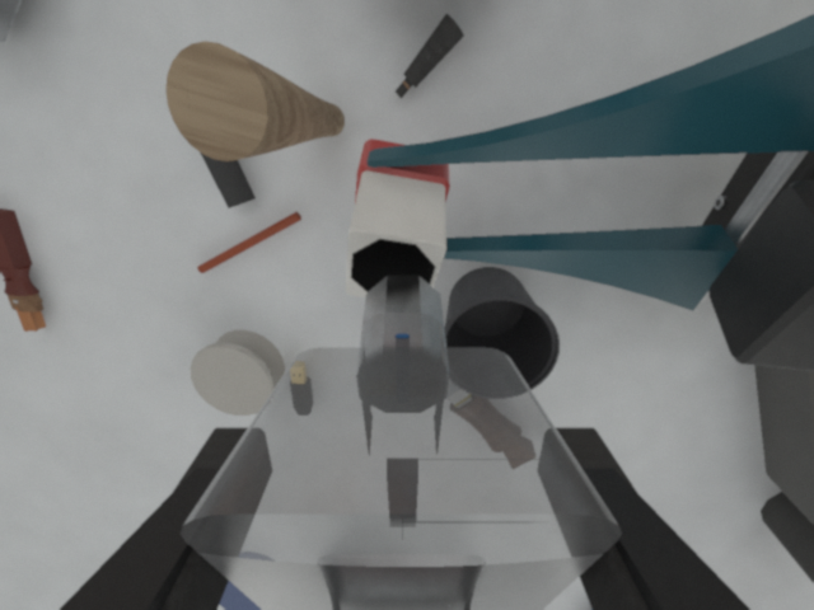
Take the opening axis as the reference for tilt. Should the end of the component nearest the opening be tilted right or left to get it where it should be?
right

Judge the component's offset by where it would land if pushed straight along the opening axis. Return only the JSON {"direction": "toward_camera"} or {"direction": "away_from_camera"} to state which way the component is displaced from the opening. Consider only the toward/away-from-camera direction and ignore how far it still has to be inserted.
{"direction": "away_from_camera"}

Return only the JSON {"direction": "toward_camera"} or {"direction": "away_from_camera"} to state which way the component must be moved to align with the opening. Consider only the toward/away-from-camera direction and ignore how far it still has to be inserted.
{"direction": "toward_camera"}

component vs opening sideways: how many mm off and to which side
3.9 mm, right

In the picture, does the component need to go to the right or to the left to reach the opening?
It needs to go to the left.

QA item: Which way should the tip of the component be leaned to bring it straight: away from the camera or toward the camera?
The tip should be leaned 10° toward the camera.
